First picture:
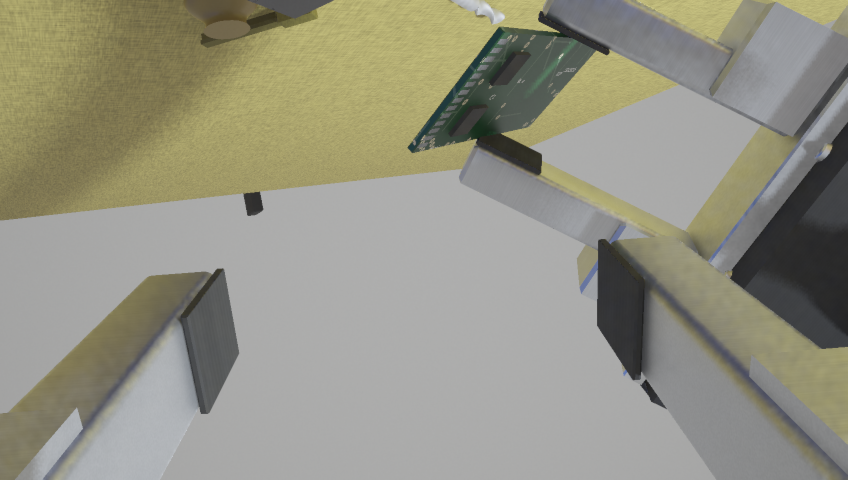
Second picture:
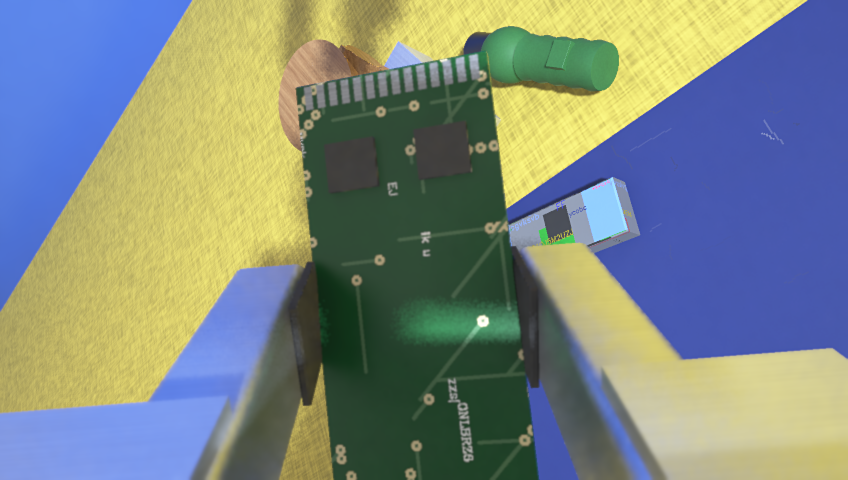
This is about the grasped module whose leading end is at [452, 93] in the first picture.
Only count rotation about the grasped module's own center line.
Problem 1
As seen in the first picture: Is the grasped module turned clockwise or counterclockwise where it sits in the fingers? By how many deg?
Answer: clockwise, 14°
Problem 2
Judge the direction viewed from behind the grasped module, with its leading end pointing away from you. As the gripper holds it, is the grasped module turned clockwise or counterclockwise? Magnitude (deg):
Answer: counterclockwise, 14°
